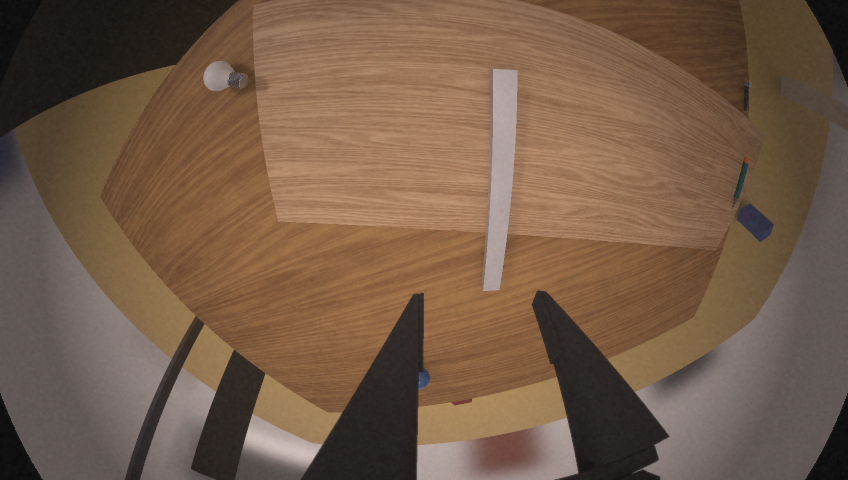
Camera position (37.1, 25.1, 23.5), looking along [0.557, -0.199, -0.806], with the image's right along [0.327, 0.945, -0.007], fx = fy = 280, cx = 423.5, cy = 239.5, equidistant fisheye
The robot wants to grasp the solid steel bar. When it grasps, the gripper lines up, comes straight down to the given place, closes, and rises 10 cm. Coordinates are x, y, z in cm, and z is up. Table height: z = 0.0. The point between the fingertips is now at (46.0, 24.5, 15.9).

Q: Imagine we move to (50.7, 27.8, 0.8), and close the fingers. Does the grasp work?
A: Yes.

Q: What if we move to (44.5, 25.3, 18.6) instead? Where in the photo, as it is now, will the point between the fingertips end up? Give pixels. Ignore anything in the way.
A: (507, 328)

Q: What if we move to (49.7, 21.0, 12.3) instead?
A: (428, 305)

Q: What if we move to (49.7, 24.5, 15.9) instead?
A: (494, 343)

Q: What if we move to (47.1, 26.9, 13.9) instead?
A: (526, 270)

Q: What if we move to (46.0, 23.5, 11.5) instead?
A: (450, 241)

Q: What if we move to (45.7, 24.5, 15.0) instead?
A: (476, 278)

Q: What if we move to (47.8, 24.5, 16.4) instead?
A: (489, 331)

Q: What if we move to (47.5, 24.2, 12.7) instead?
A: (473, 273)
